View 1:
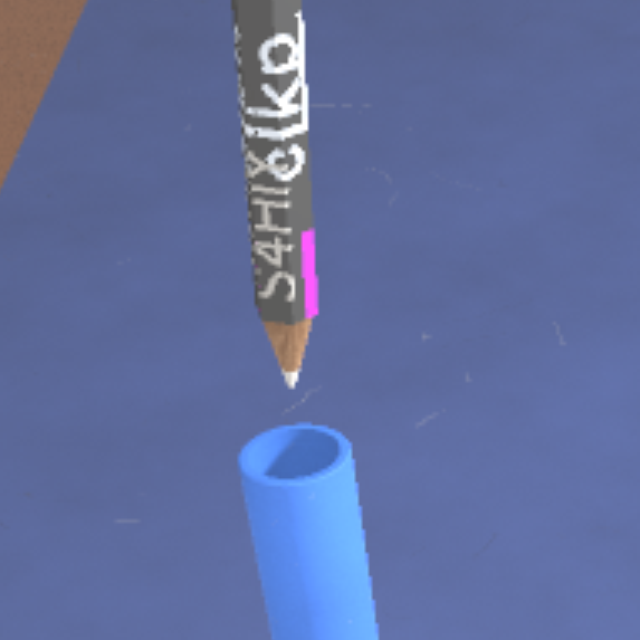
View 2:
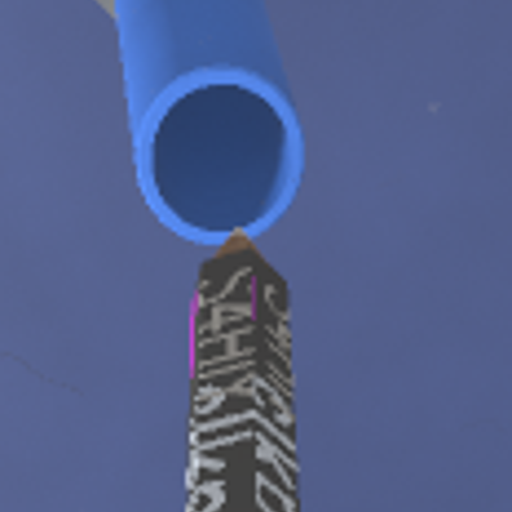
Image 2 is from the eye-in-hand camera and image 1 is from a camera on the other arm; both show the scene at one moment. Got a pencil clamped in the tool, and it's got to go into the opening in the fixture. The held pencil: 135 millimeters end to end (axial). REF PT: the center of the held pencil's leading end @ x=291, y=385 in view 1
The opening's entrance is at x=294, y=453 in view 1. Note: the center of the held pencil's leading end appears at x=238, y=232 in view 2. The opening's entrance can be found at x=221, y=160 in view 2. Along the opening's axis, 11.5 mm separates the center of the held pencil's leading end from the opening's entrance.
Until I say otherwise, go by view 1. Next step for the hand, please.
Swing the pencil's rear end 5° to the left and 2° away from the viewer, pivoting on its leading end. Move the pencil 3.1 mm toward the viewer. Then slide it straight in.
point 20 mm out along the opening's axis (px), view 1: x=276, y=351
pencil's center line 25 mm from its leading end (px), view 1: x=282, y=252
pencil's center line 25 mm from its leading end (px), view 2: x=239, y=345
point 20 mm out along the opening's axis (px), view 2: x=237, y=236
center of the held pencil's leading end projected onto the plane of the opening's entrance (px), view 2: x=228, y=189
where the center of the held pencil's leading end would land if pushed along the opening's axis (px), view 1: x=301, y=443
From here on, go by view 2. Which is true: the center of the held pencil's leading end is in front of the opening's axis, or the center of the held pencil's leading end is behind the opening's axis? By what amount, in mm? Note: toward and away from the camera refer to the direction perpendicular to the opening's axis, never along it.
3.4 mm behind
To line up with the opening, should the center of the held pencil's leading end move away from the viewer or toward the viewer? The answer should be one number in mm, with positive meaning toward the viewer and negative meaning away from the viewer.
+3.4
